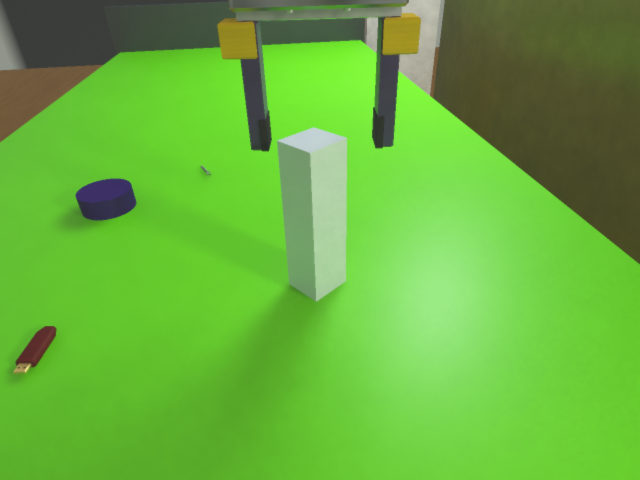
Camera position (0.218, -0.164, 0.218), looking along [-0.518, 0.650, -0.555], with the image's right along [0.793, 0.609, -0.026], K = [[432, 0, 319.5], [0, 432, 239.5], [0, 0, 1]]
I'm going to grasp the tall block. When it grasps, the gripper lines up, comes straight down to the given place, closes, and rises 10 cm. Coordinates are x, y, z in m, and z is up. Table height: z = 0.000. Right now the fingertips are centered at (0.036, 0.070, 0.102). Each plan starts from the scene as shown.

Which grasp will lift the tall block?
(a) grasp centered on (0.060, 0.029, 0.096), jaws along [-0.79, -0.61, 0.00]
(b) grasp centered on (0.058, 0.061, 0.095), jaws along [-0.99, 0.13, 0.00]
(b)

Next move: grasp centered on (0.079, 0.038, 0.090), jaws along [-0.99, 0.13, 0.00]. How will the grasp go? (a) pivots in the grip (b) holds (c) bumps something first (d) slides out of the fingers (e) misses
c

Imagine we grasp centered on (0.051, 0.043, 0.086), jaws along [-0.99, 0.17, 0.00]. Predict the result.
It's held firmly, and lifts cleanly.

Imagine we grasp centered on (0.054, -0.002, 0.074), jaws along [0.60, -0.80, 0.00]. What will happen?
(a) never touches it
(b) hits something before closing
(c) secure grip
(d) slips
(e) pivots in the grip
b

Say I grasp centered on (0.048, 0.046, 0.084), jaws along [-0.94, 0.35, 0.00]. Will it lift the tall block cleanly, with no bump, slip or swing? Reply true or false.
true

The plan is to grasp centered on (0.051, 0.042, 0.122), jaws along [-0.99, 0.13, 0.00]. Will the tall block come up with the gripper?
No.
